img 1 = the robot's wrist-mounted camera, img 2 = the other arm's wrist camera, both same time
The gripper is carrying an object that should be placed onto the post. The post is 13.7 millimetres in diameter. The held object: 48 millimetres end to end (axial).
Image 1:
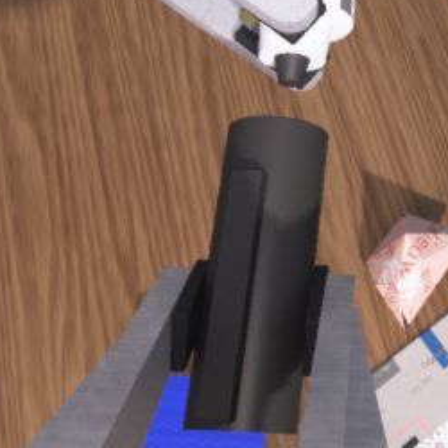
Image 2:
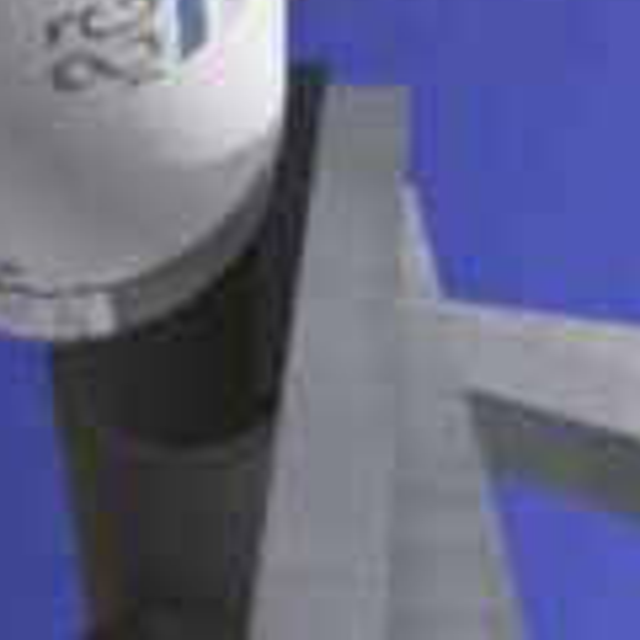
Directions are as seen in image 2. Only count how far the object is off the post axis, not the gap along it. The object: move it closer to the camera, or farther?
Farther
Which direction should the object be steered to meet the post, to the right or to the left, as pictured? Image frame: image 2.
It should be steered to the left.
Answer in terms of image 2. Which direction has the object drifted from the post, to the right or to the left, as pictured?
It has drifted to the right.
